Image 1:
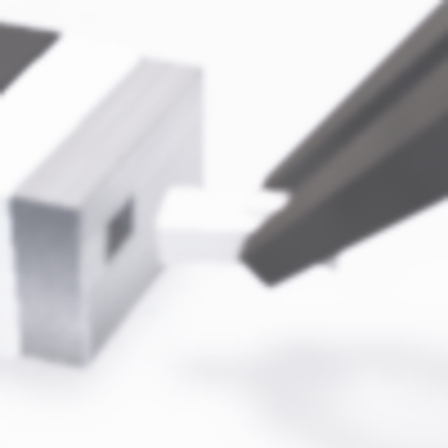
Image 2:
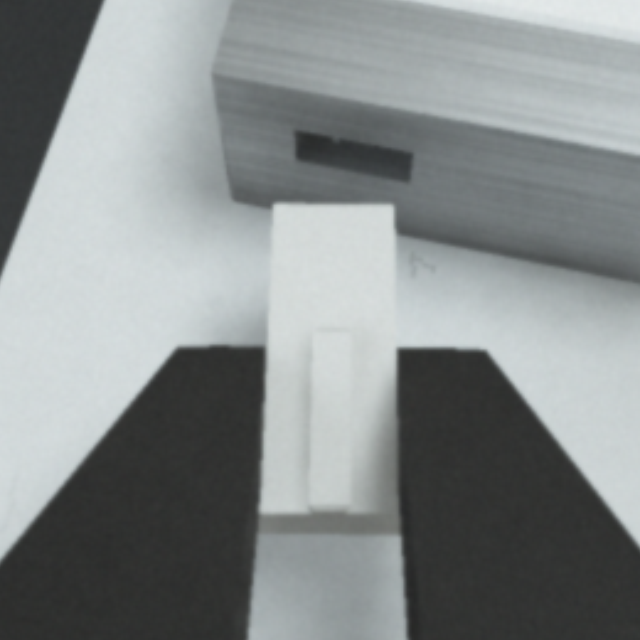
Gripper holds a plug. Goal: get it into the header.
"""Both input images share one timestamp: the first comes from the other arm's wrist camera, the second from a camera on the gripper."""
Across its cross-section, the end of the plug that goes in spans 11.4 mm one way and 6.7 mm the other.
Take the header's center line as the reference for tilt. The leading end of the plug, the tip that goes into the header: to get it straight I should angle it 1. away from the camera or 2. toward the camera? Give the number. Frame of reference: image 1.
1

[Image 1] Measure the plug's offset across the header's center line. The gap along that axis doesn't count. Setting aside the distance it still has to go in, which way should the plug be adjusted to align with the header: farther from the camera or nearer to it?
Farther

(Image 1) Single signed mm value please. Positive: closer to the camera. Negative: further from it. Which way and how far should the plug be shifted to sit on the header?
-1

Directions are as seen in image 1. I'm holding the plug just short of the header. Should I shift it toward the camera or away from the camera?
I should shift it away from the camera.

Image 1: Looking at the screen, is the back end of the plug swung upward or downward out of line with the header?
upward

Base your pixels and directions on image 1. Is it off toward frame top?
Yes

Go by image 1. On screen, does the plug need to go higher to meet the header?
No

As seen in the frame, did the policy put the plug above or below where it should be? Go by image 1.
Above
